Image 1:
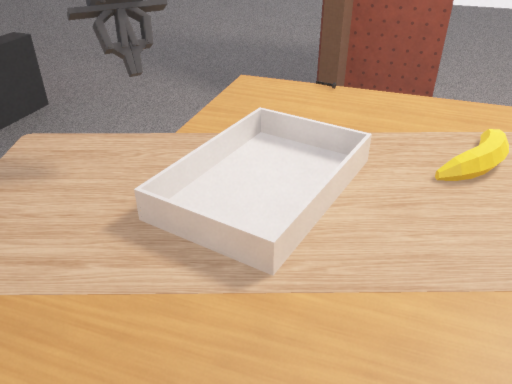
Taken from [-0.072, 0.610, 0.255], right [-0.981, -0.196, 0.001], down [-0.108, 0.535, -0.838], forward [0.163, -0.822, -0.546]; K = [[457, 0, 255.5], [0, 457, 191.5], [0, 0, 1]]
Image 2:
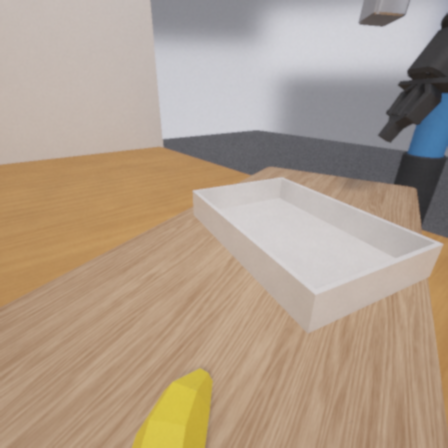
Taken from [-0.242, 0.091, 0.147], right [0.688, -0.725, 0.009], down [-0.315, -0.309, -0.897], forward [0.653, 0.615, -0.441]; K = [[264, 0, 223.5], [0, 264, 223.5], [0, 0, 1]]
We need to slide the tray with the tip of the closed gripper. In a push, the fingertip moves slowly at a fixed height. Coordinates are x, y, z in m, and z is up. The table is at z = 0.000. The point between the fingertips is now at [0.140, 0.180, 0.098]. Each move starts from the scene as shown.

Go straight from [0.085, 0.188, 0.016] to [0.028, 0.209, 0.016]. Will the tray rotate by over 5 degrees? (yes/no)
no

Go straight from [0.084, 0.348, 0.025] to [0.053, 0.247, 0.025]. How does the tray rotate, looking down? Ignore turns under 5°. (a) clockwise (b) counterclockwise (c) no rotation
a

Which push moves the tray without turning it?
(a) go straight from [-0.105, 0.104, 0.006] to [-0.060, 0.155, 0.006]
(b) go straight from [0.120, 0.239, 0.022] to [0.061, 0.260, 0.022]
(a)

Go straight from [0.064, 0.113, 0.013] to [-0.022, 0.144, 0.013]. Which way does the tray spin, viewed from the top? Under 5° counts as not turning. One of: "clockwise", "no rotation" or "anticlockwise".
clockwise

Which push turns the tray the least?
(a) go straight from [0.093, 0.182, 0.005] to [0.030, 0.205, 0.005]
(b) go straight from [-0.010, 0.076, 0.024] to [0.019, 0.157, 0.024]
(a)

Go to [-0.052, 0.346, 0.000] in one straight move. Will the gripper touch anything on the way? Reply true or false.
true

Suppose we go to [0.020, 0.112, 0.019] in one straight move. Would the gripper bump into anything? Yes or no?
Yes
